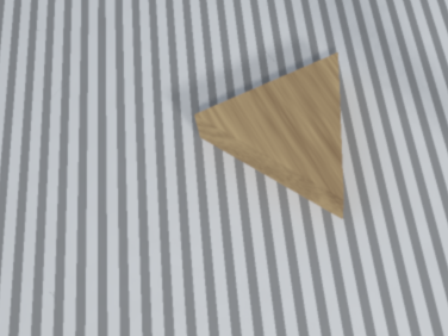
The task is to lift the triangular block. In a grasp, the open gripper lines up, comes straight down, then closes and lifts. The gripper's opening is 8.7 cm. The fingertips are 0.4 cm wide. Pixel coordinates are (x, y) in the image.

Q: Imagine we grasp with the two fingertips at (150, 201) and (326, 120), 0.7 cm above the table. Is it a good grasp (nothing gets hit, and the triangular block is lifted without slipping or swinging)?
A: No.
